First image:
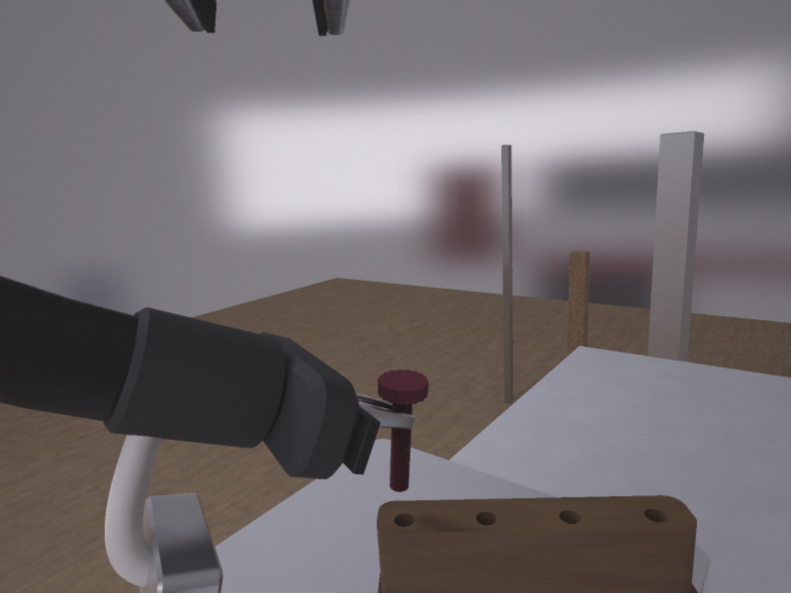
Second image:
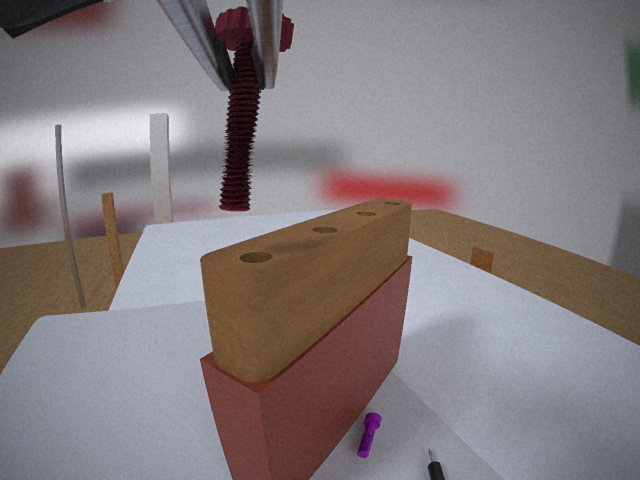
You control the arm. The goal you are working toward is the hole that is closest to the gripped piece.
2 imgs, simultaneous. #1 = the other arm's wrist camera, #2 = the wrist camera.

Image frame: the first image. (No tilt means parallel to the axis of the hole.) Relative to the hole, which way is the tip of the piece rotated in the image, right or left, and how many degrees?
Left, 5 degrees

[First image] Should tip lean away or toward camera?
toward

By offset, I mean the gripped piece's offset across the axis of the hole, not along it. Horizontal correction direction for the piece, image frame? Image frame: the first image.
right

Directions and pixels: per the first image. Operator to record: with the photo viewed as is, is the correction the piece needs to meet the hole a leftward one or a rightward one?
Rightward

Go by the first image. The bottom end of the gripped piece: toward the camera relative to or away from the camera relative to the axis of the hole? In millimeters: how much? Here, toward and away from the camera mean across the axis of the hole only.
Away, 7.9 mm

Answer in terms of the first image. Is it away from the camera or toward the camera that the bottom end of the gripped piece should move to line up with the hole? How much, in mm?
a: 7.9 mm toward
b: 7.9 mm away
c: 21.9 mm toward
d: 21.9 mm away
a
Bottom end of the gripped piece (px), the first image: x=399, y=486
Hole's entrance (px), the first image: x=404, y=519
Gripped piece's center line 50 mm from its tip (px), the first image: x=402, y=411
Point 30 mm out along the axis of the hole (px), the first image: x=401, y=475
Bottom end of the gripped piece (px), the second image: x=234, y=209
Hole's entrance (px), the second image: x=256, y=257
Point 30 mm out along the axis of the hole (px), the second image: x=253, y=174
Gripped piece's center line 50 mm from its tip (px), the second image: x=247, y=72
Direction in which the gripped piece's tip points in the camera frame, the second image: [-0.10, 0.97, 0.23]
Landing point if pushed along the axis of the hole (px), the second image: x=236, y=254
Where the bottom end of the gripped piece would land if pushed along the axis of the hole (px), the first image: x=400, y=511

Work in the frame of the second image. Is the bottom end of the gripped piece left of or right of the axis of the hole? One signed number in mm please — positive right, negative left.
-7.1
